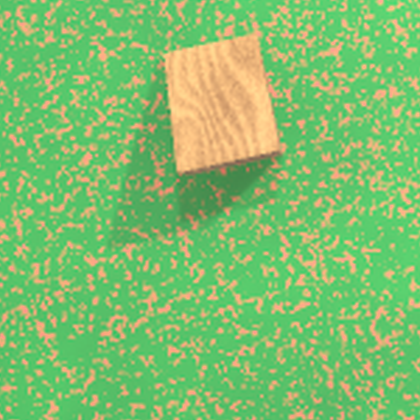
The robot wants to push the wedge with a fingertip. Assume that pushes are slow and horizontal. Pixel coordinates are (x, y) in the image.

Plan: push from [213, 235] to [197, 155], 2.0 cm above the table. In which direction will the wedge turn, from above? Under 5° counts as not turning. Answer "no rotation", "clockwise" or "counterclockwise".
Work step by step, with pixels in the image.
In the image, it goes mostly up.
The center of mass is at [224, 117]. Projected to the push's height, it's at [220, 114].
The push's line passes left of the center of mass.
Pushing up, left of the center of mass, turns it clockwise.
Answer: clockwise
